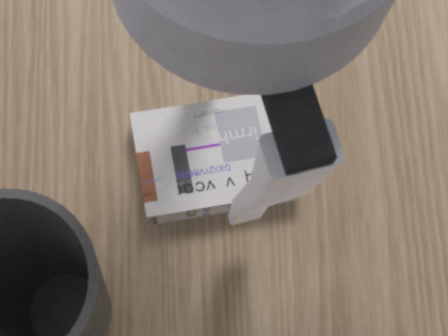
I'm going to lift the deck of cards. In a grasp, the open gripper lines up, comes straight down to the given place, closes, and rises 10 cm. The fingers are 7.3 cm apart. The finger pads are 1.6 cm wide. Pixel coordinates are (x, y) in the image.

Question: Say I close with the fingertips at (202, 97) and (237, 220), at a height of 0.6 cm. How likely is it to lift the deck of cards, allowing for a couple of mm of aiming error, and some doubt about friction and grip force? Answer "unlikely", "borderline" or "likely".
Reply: likely
